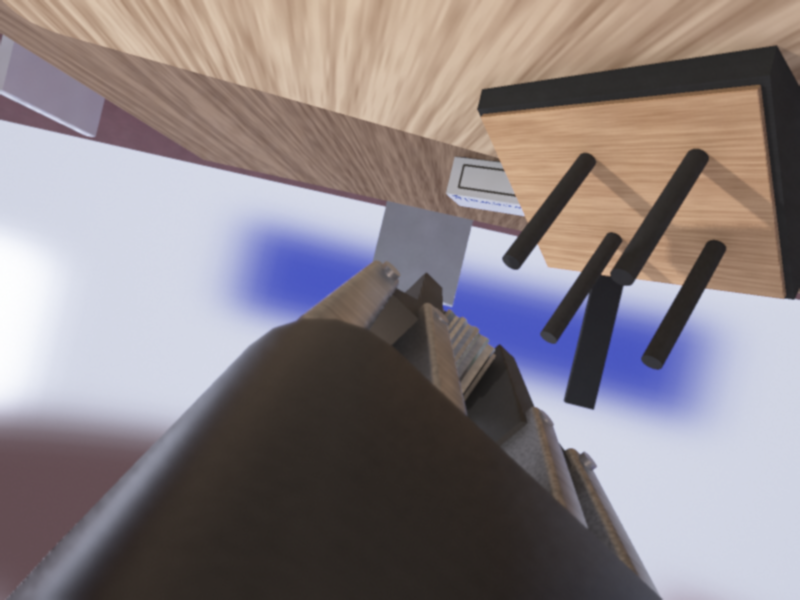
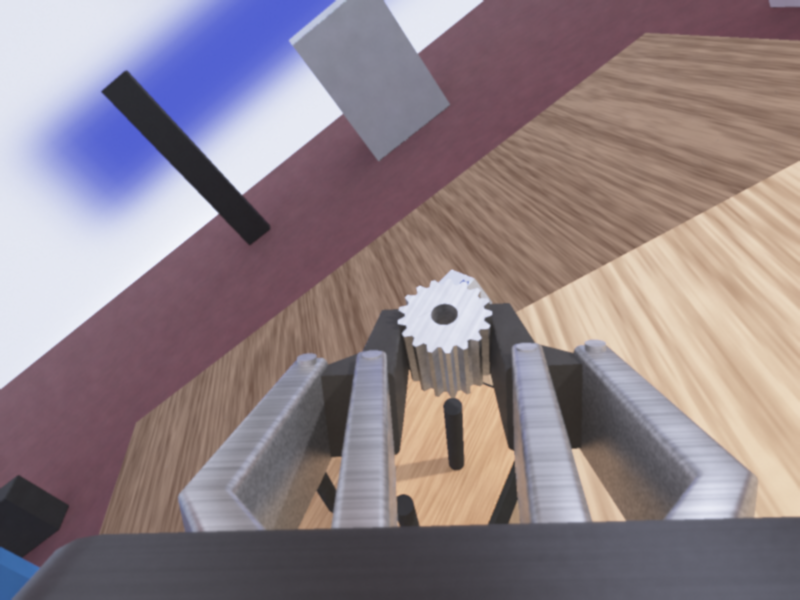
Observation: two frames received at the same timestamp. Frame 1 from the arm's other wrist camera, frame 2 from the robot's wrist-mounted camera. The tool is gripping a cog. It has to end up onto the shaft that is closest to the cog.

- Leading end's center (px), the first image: (458, 332)
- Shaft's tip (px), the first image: (511, 262)
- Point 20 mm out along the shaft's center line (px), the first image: (477, 308)
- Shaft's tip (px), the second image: (452, 406)
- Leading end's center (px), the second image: (449, 360)
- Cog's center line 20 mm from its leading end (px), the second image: (445, 320)
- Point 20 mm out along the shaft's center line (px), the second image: (450, 377)
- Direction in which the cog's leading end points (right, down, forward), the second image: [0.13, 0.64, 0.76]
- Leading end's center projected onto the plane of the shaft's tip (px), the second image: (452, 406)
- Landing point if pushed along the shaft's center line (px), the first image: (511, 262)

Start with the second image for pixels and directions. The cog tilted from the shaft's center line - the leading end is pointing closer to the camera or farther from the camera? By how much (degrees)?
Closer, 3.0°

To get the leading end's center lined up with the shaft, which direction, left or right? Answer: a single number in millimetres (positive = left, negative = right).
0.0

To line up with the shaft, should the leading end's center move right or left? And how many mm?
0.0 mm
